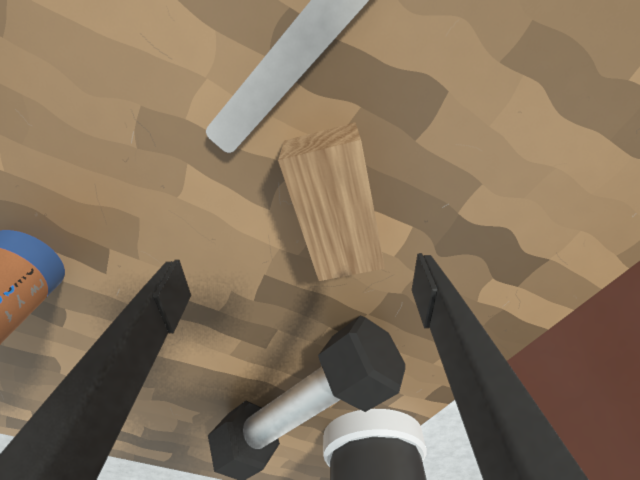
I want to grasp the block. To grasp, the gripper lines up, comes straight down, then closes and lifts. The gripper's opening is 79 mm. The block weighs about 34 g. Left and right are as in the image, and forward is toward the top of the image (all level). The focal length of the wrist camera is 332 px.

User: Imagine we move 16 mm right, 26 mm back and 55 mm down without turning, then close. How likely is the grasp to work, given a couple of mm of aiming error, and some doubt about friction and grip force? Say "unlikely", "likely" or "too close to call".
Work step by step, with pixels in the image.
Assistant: Open fingertips: [262, 247] and [412, 243]
Their height above the table: 11 mm
Way in: clear.
The fingers overlap it by 15 mm from their tips.
Width at the pads: 35 mm
Once gripped, the pads press on it head-on.
Weight: about 34 g
Center of mass: [336, 206], 26 mm horizontally from the middle of where it's gripped
The pads can hold that.
Answer: likely

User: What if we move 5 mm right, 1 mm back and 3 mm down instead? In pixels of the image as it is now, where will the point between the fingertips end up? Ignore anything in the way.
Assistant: [315, 270]

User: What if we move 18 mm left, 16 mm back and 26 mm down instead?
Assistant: [262, 263]

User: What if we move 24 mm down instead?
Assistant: [302, 236]

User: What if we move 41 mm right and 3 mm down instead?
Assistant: [415, 269]
